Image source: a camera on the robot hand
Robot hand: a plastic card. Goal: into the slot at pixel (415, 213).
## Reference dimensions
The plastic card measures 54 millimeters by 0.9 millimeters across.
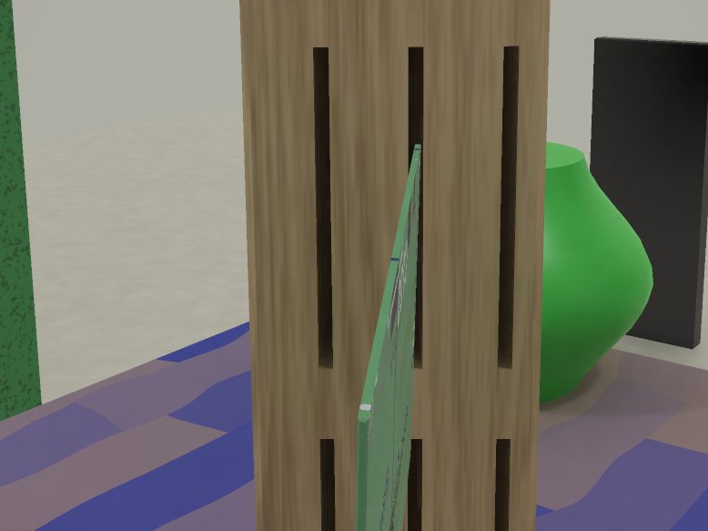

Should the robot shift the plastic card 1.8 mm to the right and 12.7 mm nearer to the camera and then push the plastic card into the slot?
No. Swing the plastic card's back end 5° to the right and 4° nearer to the camera, pivoting on its tip. Then make that move, and slide it straight in.
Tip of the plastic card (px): (412, 305)
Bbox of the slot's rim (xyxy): [407, 46, 423, 369]
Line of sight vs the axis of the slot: 14°
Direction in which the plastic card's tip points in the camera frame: [0.10, -0.29, 0.95]

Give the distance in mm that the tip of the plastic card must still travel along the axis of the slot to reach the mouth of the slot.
Can't tell exactly from nearly end-on: roughly 0 to 17 mm. A look from the side would settle it.
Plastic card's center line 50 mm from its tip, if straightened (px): (422, 443)
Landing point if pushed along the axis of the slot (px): (411, 286)
